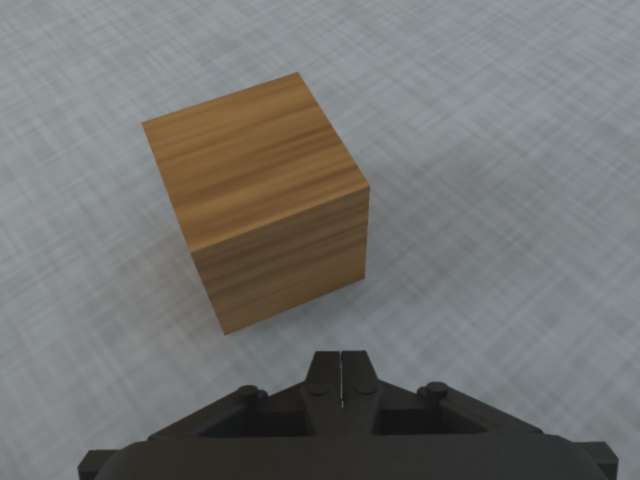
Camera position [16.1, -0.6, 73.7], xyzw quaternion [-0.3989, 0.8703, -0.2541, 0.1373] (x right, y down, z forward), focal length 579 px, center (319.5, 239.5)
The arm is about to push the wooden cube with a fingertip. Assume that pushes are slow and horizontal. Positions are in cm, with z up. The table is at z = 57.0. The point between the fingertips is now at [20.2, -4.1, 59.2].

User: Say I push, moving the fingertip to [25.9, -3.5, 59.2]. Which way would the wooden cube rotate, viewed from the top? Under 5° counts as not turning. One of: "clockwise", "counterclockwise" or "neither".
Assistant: clockwise

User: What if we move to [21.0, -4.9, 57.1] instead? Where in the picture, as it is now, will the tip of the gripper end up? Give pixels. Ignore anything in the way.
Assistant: [343, 365]

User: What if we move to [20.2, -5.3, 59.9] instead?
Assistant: [375, 335]

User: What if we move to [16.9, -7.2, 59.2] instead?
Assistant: [522, 393]
